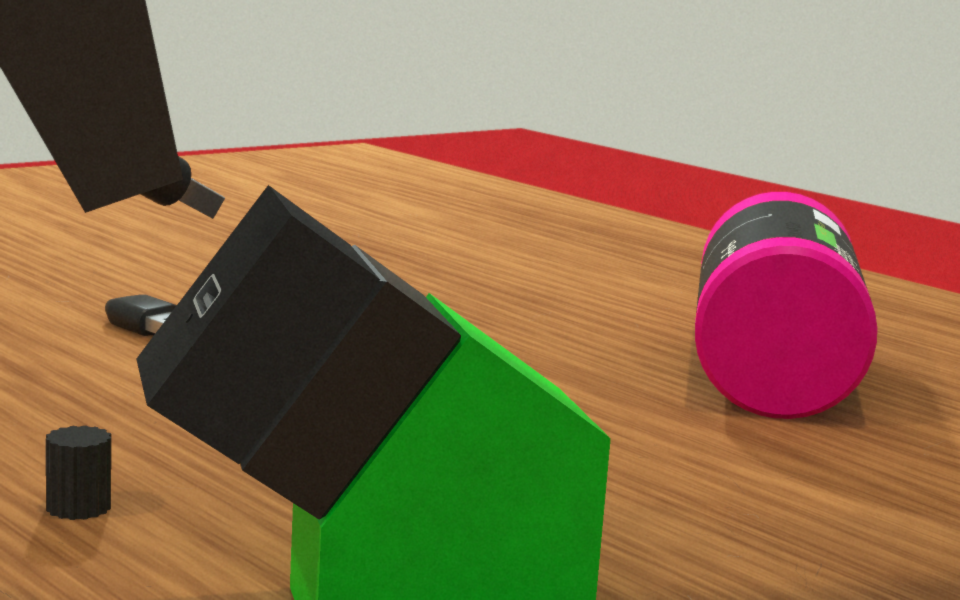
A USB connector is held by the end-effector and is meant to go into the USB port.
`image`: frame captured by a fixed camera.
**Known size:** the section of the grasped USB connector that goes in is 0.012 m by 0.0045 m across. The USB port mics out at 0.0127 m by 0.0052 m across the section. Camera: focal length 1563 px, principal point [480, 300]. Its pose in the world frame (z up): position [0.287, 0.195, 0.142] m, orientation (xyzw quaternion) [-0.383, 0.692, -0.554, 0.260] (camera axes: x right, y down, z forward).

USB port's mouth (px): [207, 295]
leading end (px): [199, 196]
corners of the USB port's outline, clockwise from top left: [211, 276], [219, 293], [202, 315], [195, 297]
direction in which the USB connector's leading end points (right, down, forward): [0.47, 0.29, 0.84]
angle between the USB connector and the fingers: 48°
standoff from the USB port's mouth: 12.0 mm
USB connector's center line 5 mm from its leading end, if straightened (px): [176, 180]
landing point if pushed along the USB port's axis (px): [251, 234]
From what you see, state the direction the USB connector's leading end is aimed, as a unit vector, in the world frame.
[0.32, -0.83, -0.46]
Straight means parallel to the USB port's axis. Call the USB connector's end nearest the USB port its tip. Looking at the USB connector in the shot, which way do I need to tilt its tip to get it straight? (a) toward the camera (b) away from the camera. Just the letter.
a
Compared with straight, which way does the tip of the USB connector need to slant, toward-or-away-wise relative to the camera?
Toward the camera
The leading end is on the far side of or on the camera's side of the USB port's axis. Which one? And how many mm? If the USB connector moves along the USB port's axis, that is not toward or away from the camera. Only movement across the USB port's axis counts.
camera's side, 0.6 mm
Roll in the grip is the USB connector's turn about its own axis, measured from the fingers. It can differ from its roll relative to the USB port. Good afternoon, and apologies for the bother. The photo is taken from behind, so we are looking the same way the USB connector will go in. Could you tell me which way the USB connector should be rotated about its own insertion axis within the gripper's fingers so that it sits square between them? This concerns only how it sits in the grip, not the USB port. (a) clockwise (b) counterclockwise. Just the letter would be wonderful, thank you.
a
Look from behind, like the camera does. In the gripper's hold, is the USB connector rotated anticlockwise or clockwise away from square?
It's rotated anticlockwise by 8 degrees.
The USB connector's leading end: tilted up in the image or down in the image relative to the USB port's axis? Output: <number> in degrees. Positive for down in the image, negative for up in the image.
-5
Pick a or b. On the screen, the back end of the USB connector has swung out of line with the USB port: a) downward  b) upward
a
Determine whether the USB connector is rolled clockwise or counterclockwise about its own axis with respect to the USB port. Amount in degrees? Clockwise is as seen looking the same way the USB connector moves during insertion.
counterclockwise, 8°
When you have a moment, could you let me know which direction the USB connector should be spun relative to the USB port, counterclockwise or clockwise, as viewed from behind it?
Clockwise
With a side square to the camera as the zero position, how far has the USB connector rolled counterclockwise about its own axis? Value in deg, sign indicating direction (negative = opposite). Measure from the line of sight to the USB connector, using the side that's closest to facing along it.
-1
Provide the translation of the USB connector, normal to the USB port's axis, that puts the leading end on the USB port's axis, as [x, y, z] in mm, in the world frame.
[1.6, 8.0, -11.4]
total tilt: 35°
